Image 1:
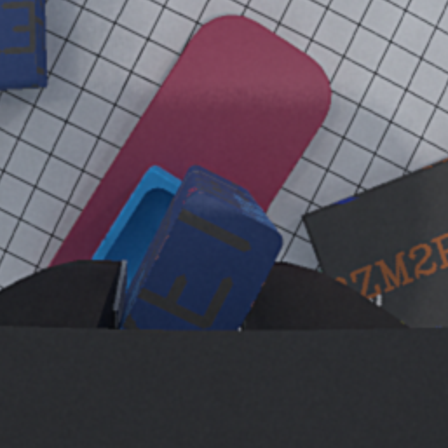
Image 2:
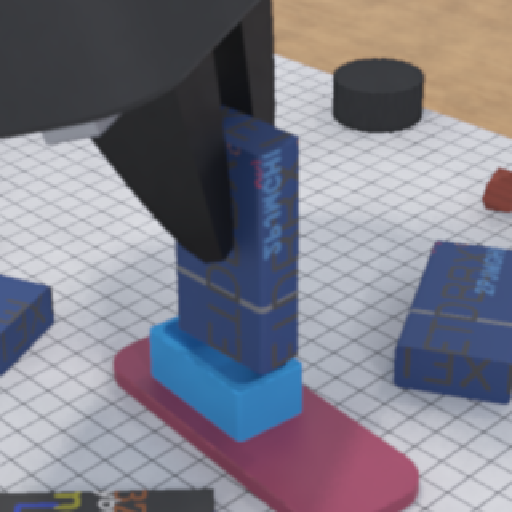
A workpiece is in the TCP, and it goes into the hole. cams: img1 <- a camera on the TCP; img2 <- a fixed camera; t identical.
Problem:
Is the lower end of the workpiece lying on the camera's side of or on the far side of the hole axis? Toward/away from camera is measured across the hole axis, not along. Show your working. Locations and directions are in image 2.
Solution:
Tip at (237, 339), hole at (224, 345)
Gap along the axis ≈ 9.4 mm
Pushed straight in, it lands at (237, 369)
Its miss has a component of 24.2 px towards the camera
Scale that way ≈ 2.08 px/mm
Offset = 24.2 / 2.08 = 11.6 mm
=> Camera's side
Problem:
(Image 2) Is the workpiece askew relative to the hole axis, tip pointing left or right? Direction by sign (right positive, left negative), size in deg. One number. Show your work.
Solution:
Tip at (237, 339)
50 mm back along its center line: (234, 171)
If it were straight, that would be at (234, 171)
The difference has a component of 0.5 px left
At about 4.03 px/mm, that's 0.5 / 4.03 = 0.1 mm
Its tail end leans asin(0.1 / 50) = 0° that way
=> 0
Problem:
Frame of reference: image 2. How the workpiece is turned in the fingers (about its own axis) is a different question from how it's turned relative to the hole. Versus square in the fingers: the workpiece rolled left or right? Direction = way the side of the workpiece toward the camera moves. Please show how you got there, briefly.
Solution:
Across its tip, its midline runs from (217, 350) to (256, 329)
Square in the fingers, that would run from (228, 354) to (246, 325)
So it's rolled about 26° left
=> Left
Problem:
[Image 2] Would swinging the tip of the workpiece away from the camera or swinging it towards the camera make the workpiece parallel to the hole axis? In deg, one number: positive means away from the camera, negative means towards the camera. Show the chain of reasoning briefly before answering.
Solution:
If it were straight, the workpiece would be seen about 56° from end-on
It's seen about 57° from end-on
Its tail end leans 57 - 56 = 1° away from the camera, so its tip points towards the camera
=> 1
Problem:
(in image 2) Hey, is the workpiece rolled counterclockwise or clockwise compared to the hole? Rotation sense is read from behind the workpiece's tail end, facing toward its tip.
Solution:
Counterclockwise
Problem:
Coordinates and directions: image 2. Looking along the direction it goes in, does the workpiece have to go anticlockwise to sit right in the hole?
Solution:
No
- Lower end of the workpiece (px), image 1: (187, 246)
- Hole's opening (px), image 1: (143, 272)
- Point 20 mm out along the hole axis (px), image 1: (138, 290)
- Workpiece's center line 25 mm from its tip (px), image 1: (186, 268)
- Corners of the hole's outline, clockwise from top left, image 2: (158, 328), (209, 306), (293, 362), (240, 387)
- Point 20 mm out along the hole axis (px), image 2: (222, 283)
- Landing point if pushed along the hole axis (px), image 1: (187, 240)
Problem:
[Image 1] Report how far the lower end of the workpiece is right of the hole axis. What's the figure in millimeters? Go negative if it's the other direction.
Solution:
9.8
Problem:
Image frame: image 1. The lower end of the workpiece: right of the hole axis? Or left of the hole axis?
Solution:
Right
